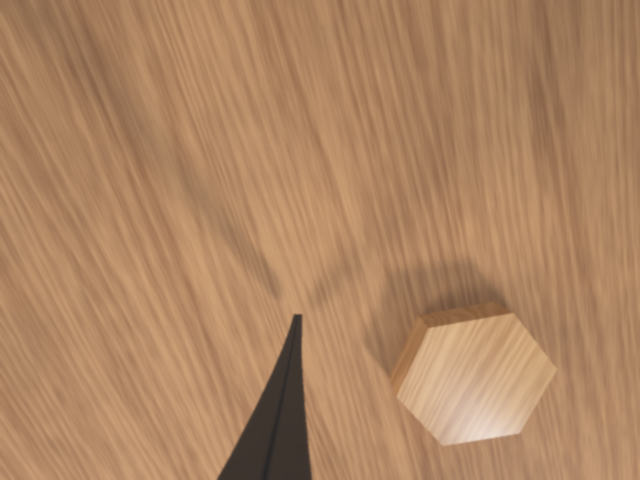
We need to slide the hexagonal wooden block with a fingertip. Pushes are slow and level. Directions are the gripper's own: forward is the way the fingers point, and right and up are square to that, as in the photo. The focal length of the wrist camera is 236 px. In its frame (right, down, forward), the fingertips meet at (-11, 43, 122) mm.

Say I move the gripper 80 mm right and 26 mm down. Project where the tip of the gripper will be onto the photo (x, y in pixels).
(445, 367)

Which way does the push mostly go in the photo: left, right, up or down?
right

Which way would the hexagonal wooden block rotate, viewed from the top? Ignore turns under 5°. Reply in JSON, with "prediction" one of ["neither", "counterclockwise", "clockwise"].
{"prediction": "neither"}

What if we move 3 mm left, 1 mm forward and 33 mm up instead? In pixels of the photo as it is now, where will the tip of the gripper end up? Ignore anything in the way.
(291, 259)

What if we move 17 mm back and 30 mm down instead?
(295, 398)
